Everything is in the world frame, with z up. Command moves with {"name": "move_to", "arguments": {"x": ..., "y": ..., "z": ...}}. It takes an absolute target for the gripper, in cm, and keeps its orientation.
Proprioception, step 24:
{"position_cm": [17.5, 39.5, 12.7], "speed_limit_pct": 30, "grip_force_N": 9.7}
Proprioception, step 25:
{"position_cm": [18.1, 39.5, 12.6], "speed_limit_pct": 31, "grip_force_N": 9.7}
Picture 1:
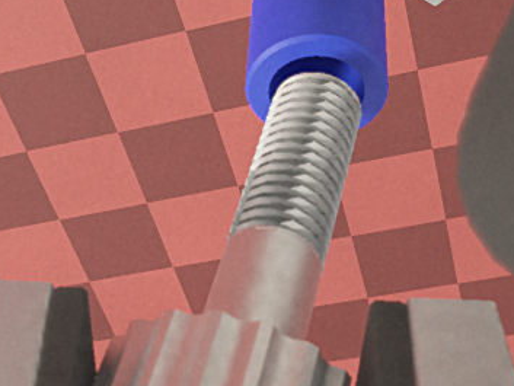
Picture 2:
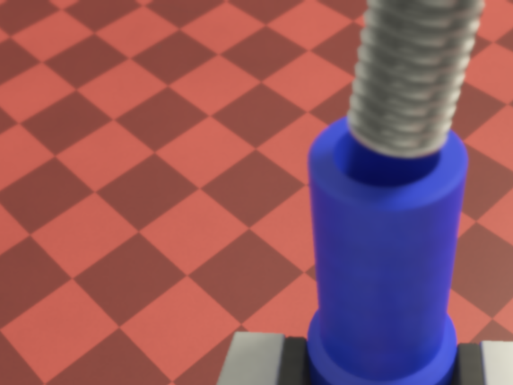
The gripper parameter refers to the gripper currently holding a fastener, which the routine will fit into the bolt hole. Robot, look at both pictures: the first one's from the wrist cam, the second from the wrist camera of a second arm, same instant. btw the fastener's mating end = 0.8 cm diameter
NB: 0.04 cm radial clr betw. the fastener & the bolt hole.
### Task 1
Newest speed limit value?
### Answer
31%
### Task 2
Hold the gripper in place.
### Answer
{"name": "move_to", "arguments": {"x": 18.1, "y": 39.5, "z": 12.6}}
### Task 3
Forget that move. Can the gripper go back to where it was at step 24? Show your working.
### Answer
Now at [18.1, 39.5, 12.6]
Move by [-0.6, 0.0, 0.1]
x: 18.1 - 0.6 = 17.5
y: 39.5 + 0.0 = 39.5
z: 12.6 + 0.1 = 12.7
So: {"name": "move_to", "arguments": {"x": 17.5, "y": 39.5, "z": 12.7}}
